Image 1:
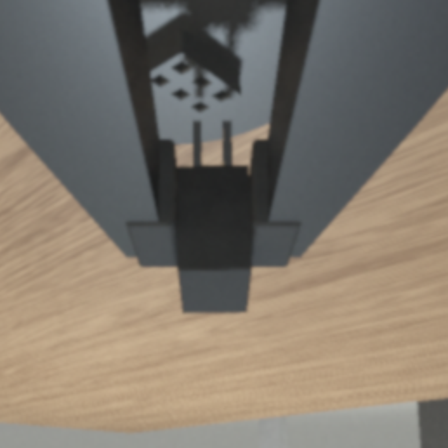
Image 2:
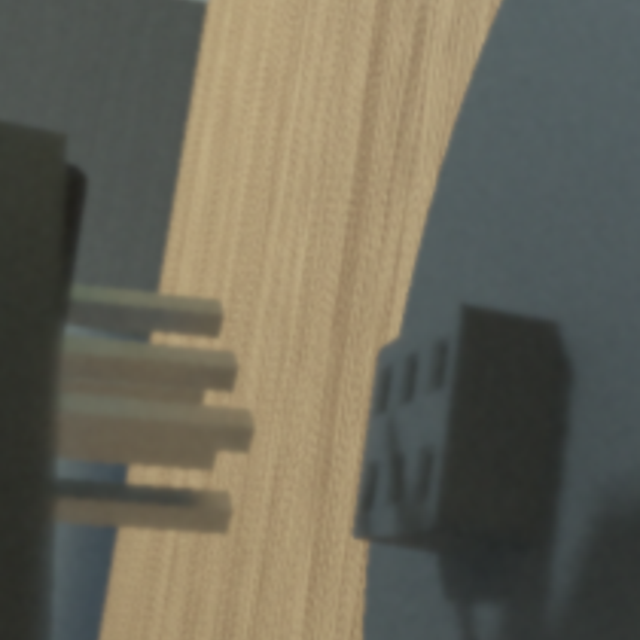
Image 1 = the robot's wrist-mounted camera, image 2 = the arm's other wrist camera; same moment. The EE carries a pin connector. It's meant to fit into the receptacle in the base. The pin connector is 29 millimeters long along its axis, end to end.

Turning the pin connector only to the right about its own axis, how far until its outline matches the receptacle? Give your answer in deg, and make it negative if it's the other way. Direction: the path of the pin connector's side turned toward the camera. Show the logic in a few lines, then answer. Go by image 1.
Across its tip, its midline runs from (193, 143) to (230, 143)
Matched to the receptacle, that would run from (198, 151) to (226, 135)
So it's rolled about 41° to the right
So: -41

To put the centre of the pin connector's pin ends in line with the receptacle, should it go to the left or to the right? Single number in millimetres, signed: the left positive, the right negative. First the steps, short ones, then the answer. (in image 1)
Tip at (212, 143), receptacle at (191, 88)
Gap along the axis ≈ 8.2 mm
Pushed straight in, it lands at (212, 102)
Its miss has a component of 20.8 px to the right
Scale that way ≈ 5.65 px/mm
Offset = 20.8 / 5.65 = 3.7 mm
So: +3.7

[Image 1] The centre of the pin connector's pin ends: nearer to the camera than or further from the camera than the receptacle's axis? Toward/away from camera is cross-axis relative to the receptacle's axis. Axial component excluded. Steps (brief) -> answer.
Image 1: tip at (212, 143), receptacle at (191, 88)
Image 2: tip at (223, 412), receptacle at (402, 429)
Let g be the gap along the axis, d the offset away from image 1's camera, and s the offset to the right in image 1
s ≈ 3.7 mm
In image 1 it looks 9.0 mm out along the axis: 0.82 g + 0.57 d - 0.01 s = 9.0
In image 2 it looks 0.8 mm across the axis (down is positive): -0.57 d + 0.82 s = 0.8
Solving: g = 8.3 mm, d = 3.9 mm
So: further

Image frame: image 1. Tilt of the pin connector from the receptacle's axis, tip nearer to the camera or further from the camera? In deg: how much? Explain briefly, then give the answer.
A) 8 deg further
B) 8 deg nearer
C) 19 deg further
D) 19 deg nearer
If it were straight, the pin connector would be seen about 59° from end-on
It's seen about 51° from end-on
Its back end leans 59 - 51 = 8° nearer to the camera, so its tip points further from the camera
So: A

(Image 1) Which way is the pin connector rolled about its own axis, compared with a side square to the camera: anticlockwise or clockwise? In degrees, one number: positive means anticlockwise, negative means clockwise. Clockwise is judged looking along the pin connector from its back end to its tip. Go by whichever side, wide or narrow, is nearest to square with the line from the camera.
0
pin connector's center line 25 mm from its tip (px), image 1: (214, 268)
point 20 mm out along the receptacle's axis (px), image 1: (190, 194)
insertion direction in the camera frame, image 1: [0.00, -0.97, 0.23]
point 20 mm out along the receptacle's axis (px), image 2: (1, 355)
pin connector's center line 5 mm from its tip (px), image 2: (129, 403)
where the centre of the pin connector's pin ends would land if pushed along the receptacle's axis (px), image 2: (375, 440)

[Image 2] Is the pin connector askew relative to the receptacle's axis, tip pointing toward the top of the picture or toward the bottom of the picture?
up

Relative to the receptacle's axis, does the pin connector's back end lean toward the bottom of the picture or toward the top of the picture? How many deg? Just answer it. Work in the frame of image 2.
down, 5 deg

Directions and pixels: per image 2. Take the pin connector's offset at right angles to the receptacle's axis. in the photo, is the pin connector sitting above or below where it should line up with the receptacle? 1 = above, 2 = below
2

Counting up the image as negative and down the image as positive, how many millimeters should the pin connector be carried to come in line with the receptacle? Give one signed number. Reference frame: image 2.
-0.8 mm
